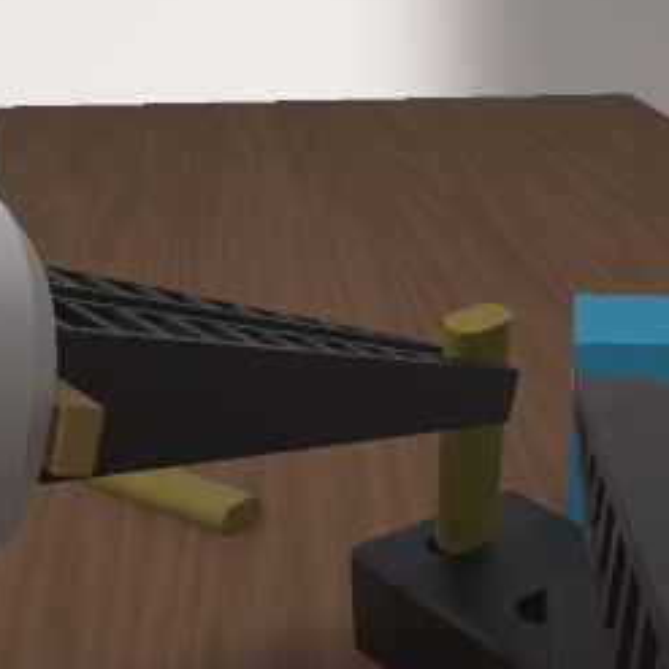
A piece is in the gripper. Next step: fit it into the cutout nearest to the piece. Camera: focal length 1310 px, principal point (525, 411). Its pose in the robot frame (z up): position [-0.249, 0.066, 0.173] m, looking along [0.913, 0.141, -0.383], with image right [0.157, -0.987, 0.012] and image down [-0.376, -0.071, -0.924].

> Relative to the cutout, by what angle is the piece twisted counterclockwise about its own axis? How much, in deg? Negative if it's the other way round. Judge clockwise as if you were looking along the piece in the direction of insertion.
+1

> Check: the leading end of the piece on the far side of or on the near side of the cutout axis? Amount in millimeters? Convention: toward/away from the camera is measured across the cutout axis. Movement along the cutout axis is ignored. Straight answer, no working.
near side, 3 mm

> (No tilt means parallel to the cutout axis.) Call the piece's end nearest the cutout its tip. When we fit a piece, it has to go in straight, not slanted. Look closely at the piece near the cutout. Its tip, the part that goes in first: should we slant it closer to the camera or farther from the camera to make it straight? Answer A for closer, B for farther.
A

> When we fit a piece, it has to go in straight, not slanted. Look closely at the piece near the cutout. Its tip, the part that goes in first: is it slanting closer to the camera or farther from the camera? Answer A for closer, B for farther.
B

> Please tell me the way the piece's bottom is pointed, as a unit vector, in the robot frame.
[0.17, 0.08, -0.98]

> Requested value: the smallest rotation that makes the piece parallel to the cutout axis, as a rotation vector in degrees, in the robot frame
[-5, 10, 0]

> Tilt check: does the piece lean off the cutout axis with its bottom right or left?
left

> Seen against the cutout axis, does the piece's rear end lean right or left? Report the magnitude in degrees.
right, 3°
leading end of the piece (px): (466, 535)
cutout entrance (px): (458, 538)
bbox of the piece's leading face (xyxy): [436, 518, 496, 553]
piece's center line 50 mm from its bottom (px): (476, 351)
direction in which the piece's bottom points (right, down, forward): [-0.06, 0.84, 0.55]
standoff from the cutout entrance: 2 mm
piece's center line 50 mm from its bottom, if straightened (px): (465, 333)
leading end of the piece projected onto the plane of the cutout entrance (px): (466, 544)
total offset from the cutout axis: 3 mm
